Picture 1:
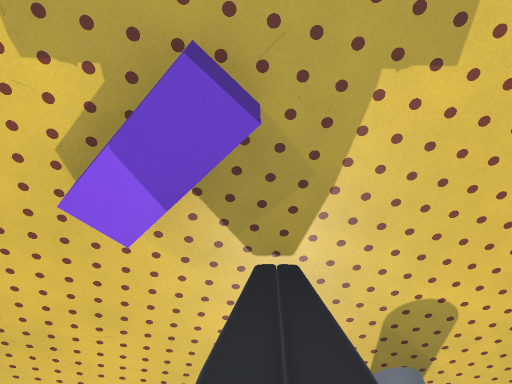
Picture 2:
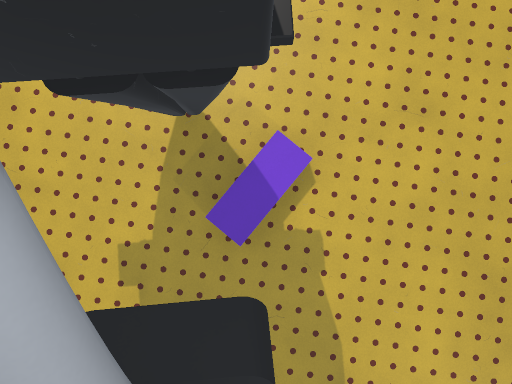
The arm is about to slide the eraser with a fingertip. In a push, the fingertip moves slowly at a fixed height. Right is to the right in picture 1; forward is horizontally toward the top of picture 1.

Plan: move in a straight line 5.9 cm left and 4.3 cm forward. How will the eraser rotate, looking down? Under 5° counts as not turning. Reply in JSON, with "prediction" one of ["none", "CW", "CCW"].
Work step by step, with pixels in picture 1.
The push goes from [276, 271] to [76, 173].
In picture 1, it goes mostly left.
The center of mass is at [156, 156].
The push's line passes below the center of mass.
Pushing left, below the center of mass, turns it clockwise.
Answer: {"prediction": "CW"}

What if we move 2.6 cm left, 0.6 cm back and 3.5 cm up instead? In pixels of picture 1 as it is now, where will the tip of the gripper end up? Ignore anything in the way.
[192, 378]

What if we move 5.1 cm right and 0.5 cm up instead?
[421, 283]

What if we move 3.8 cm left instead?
[172, 272]

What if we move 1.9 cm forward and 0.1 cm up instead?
[278, 233]
